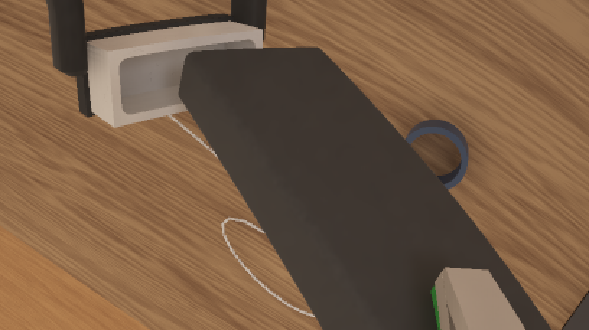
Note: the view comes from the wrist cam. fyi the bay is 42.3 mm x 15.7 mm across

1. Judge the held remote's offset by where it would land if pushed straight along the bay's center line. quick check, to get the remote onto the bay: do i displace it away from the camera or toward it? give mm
toward the camera, 11 mm

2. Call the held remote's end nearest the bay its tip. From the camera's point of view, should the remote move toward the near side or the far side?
Toward the near side.

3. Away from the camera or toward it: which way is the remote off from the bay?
away

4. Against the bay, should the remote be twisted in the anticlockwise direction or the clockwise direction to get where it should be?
anticlockwise

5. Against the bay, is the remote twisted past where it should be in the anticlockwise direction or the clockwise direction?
clockwise

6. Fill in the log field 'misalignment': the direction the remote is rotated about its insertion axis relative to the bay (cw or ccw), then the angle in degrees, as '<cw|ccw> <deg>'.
cw 2

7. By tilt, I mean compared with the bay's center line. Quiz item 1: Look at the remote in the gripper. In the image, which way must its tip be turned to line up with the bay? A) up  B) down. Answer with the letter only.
B

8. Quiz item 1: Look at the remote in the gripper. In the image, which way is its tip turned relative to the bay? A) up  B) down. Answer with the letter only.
A

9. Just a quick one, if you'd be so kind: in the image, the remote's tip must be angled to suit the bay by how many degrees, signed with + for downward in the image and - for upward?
+21°

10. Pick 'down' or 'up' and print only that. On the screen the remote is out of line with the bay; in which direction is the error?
up

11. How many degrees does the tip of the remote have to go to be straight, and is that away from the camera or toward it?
3°, away from the camera

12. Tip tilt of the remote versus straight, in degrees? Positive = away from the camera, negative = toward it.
-3°
